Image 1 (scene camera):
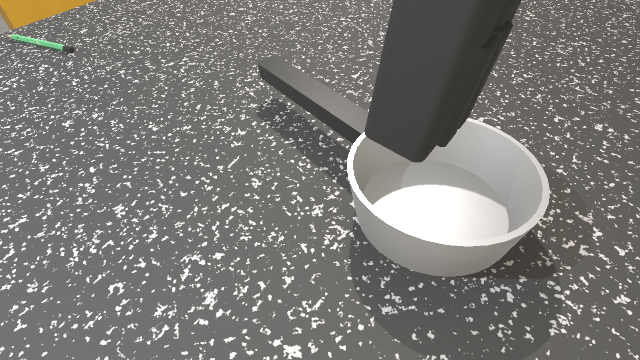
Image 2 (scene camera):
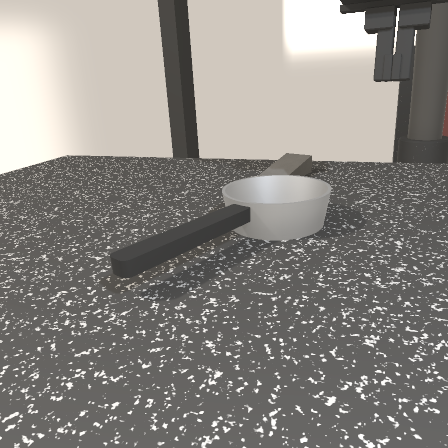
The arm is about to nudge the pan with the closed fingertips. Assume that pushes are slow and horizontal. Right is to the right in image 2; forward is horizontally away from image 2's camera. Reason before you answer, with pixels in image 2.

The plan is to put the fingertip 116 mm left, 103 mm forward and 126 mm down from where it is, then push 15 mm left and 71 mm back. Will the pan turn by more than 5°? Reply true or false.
Center of mass: (267, 213)
Path: (257, 191) to (249, 209)
Looking along the push, its line passes 21 mm right of the center of mass.
Pushing on the right turns it counterclockwise.
Answer: true
